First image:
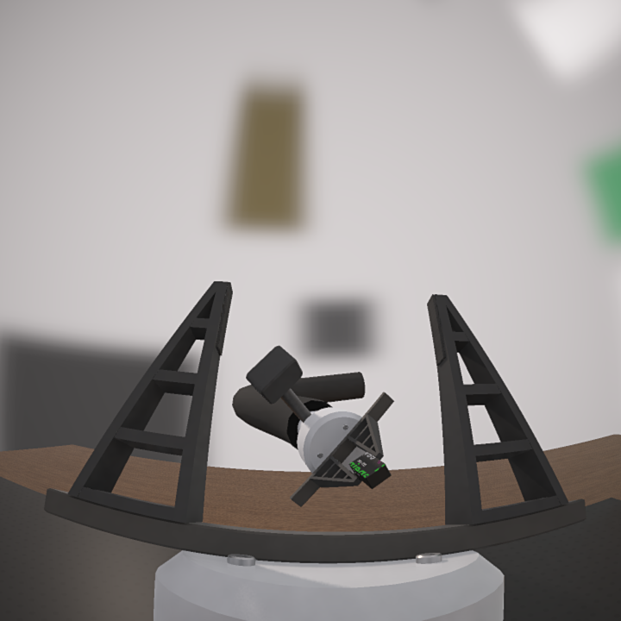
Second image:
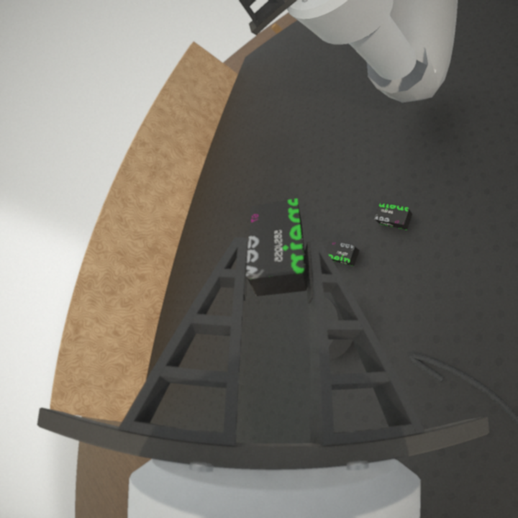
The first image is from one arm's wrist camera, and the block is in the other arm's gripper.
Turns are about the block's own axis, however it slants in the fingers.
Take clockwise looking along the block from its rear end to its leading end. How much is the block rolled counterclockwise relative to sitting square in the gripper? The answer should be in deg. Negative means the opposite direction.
17
